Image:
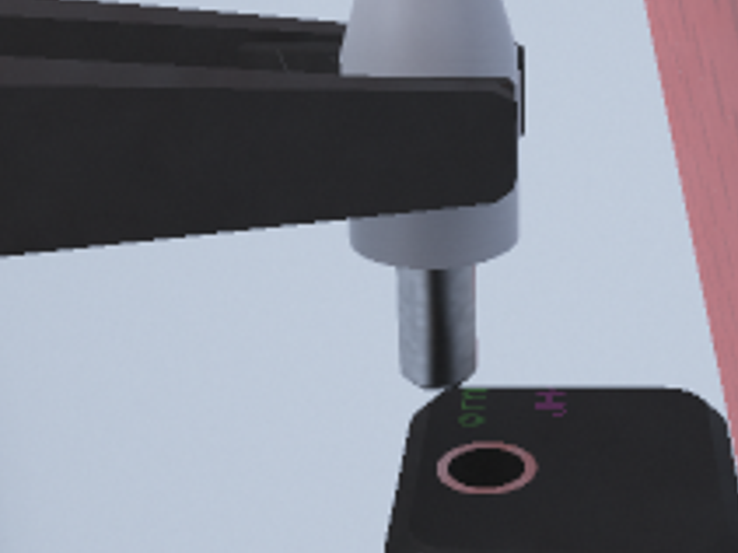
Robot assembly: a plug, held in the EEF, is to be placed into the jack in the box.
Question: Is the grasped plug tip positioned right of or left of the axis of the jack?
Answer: left

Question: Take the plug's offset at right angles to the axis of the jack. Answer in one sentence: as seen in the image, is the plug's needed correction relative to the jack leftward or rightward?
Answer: Its needed correction is rightward.

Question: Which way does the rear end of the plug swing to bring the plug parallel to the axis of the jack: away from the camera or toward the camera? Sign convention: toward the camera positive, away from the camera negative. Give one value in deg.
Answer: 0

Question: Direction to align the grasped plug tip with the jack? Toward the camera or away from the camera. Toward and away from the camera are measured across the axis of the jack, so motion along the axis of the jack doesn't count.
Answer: away

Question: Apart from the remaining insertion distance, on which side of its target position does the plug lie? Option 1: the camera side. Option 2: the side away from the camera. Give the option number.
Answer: 1

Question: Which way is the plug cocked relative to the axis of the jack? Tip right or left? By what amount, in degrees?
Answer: 0°
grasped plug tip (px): [438, 378]
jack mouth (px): [486, 468]
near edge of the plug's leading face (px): [438, 390]
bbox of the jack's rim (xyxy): [447, 448, 525, 488]
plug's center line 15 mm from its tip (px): [433, 180]
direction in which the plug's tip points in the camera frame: [0.00, 0.93, 0.36]
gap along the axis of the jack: 8.0 mm
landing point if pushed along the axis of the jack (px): [441, 476]
